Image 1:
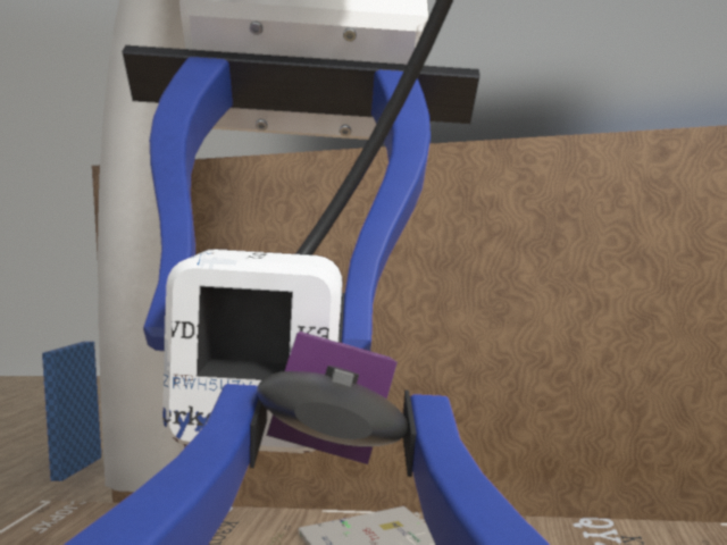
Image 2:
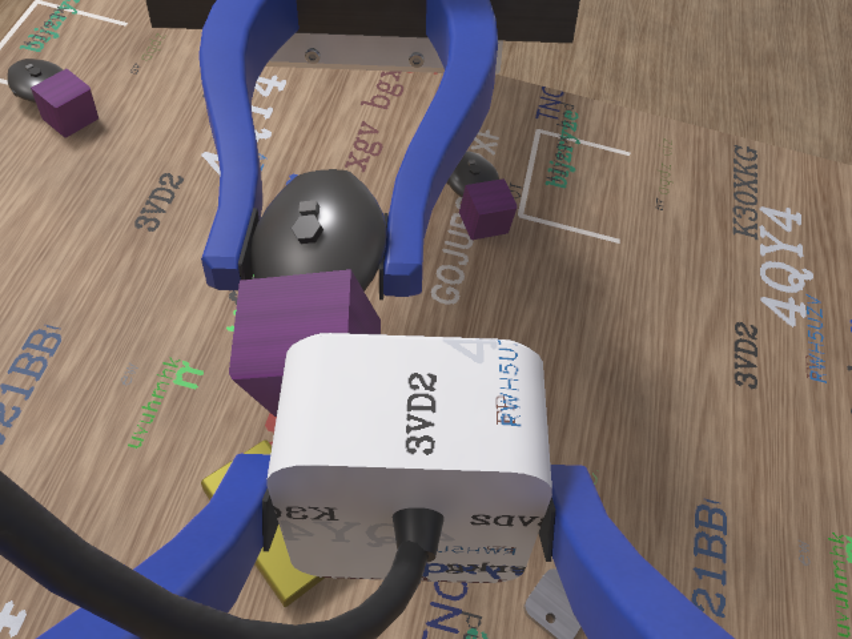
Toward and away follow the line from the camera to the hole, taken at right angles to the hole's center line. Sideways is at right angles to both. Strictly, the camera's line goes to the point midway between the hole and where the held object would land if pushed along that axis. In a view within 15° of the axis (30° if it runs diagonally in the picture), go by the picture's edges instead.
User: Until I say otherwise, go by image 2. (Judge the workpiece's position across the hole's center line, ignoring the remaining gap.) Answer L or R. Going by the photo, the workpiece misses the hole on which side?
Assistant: L

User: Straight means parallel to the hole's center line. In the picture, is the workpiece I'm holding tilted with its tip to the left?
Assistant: No

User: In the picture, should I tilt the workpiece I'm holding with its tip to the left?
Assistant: Yes

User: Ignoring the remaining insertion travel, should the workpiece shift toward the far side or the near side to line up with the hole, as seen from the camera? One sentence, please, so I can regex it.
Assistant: It should shift toward the near side.

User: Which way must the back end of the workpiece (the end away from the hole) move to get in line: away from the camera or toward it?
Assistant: Away from the camera

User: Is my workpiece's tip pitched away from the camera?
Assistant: Yes.

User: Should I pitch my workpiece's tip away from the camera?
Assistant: No.
